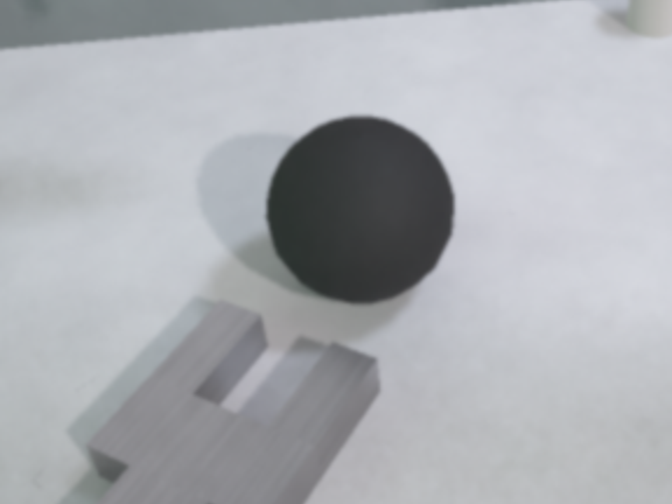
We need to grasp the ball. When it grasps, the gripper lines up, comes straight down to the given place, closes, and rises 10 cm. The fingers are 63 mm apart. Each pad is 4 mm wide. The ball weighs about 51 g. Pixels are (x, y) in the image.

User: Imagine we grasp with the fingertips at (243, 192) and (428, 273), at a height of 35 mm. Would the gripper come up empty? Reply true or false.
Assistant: true
